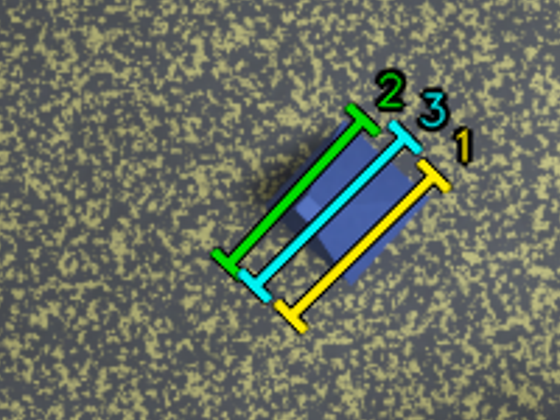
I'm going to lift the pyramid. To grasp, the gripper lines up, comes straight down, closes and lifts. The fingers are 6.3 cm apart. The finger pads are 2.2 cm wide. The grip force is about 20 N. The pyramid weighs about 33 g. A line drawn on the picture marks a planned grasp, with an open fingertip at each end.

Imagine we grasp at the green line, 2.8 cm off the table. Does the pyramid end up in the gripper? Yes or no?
Yes
